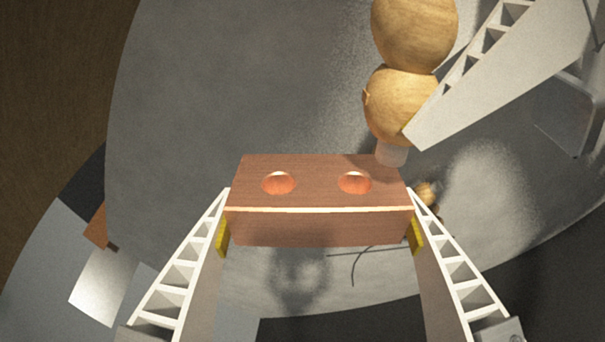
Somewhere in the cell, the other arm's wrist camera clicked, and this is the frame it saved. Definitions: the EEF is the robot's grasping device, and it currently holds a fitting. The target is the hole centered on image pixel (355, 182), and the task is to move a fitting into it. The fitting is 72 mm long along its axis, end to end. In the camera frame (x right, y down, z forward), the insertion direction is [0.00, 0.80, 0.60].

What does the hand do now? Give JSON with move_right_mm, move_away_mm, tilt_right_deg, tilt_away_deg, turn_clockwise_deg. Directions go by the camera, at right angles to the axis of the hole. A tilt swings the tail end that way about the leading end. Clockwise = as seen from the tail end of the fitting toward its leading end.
{"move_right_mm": -12.4, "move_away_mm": -6.6, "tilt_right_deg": -1, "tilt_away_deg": -2, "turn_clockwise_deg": 0}
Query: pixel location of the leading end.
x=389, y=158
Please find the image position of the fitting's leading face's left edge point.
x=375, y=155
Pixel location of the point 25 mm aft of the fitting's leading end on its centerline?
x=402, y=101
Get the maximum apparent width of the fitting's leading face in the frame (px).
30
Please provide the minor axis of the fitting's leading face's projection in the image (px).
15
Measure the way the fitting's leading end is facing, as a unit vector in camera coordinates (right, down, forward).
[-0.03, 0.81, 0.58]
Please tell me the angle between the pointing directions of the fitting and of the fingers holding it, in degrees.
36
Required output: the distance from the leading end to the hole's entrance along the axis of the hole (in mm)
11
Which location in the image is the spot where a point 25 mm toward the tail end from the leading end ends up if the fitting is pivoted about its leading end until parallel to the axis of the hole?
x=401, y=101
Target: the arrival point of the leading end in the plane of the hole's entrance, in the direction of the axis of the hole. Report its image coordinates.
x=385, y=179
